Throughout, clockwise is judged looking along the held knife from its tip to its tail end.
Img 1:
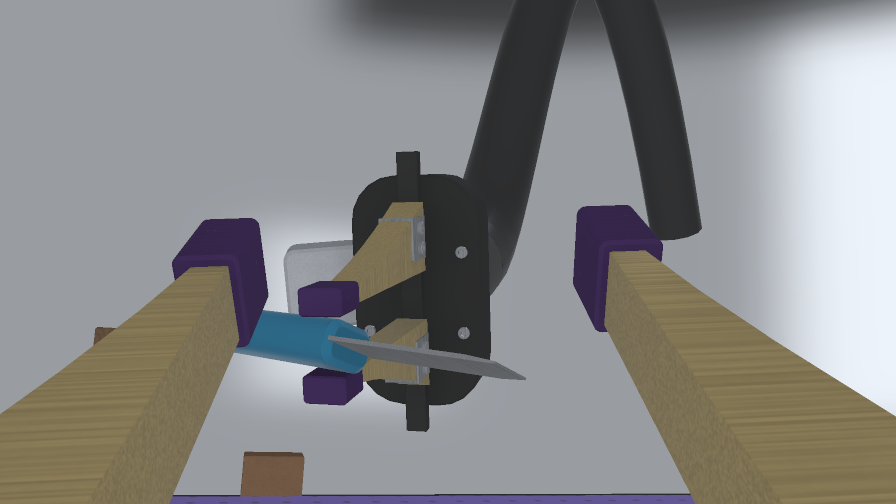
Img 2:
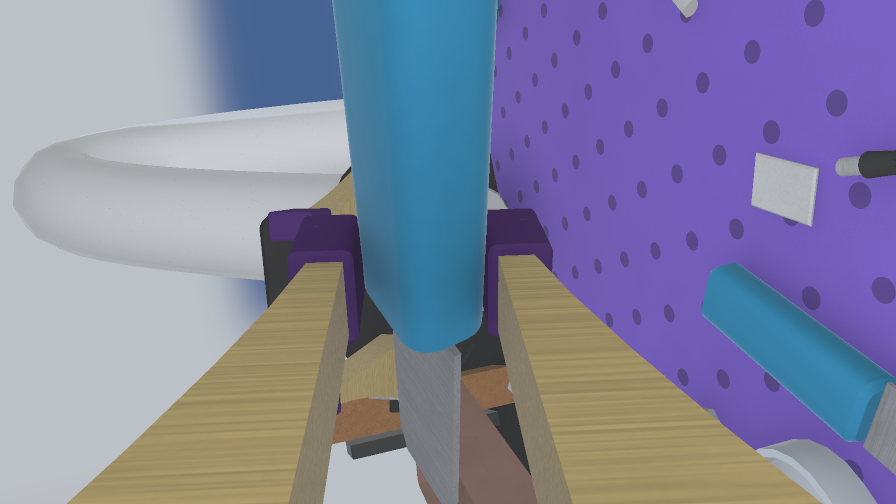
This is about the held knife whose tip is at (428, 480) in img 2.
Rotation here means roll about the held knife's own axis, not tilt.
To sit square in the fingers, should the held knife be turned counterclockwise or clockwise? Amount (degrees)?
28° counterclockwise
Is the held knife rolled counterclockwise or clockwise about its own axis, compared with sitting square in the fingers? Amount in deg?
28° clockwise
